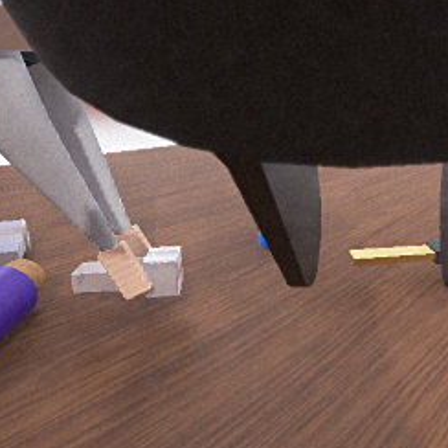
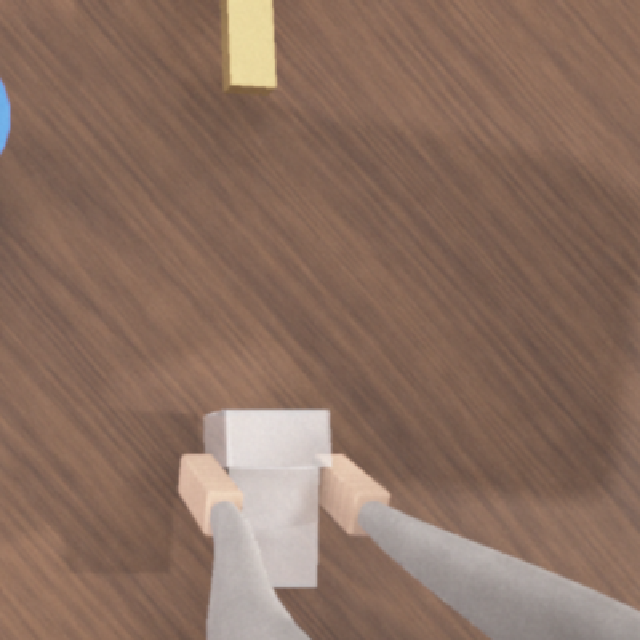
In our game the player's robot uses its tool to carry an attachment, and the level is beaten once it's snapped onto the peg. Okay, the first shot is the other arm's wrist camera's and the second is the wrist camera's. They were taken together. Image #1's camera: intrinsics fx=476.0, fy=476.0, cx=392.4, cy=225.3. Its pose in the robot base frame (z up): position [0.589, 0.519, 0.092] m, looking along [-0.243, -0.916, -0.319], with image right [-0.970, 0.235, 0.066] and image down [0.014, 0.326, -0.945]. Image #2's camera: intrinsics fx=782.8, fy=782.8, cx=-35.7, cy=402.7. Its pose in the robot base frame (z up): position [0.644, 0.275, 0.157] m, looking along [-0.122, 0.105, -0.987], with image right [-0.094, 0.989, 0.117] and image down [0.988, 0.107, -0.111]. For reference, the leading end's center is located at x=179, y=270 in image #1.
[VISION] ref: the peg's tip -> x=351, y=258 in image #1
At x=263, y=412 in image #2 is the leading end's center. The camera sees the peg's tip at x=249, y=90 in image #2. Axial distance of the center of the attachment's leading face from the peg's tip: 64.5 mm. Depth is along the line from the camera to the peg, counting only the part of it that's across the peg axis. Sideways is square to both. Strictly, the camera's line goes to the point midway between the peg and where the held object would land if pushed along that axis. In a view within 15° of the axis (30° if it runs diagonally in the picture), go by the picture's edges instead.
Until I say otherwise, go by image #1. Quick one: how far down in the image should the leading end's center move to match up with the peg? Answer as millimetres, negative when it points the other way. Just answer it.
0.1

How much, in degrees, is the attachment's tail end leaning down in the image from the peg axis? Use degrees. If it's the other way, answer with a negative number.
0

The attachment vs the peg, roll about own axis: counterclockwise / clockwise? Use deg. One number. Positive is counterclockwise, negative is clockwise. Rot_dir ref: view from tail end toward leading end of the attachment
7

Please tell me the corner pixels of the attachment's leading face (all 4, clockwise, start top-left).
x=180, y=245, x=183, y=279, x=179, y=296, x=176, y=259

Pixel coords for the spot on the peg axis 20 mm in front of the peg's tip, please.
x=302, y=261

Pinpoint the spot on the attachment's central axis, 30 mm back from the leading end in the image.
x=84, y=276

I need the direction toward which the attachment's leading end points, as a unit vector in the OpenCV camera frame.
[0.94, -0.05, 0.33]

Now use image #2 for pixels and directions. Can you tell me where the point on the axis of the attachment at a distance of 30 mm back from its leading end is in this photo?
x=270, y=573

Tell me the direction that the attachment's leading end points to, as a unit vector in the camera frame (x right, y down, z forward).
[0.00, -0.99, 0.11]

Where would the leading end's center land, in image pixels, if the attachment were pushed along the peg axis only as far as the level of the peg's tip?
x=249, y=90

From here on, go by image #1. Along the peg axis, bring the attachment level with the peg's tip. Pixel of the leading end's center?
x=351, y=258
